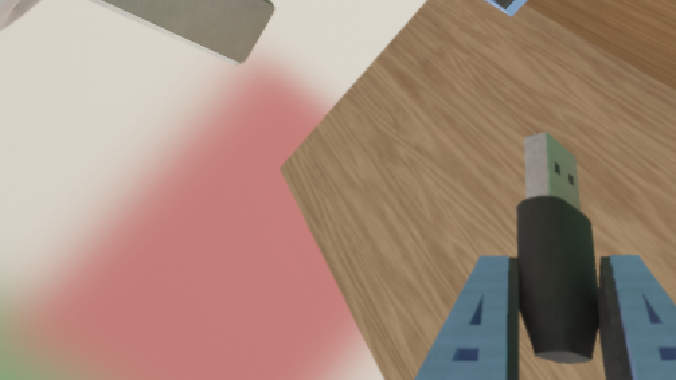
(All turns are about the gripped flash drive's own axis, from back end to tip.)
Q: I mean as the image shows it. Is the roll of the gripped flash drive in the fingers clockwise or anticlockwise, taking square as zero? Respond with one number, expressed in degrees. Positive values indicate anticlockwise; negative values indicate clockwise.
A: 29
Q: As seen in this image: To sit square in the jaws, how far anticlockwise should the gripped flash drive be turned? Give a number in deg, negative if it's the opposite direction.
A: -29
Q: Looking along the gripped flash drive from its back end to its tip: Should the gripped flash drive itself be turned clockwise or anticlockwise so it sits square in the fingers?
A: Clockwise
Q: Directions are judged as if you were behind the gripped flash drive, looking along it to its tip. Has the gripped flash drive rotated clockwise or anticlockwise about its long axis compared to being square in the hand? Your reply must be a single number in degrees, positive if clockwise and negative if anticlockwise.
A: -29
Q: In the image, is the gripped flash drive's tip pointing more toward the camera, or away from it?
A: Away
